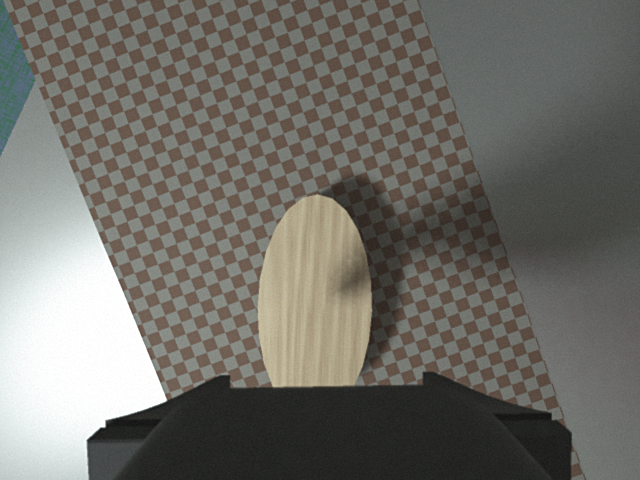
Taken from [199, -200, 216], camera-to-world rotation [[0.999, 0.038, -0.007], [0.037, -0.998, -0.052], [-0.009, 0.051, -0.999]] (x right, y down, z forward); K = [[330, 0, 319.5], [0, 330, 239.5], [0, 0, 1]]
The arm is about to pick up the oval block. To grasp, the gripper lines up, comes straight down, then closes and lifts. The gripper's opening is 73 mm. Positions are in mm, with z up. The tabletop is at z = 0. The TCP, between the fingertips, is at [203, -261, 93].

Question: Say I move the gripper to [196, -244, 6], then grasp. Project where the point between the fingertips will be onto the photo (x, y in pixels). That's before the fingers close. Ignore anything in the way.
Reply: [315, 292]

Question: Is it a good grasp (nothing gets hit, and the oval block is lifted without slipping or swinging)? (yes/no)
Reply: yes
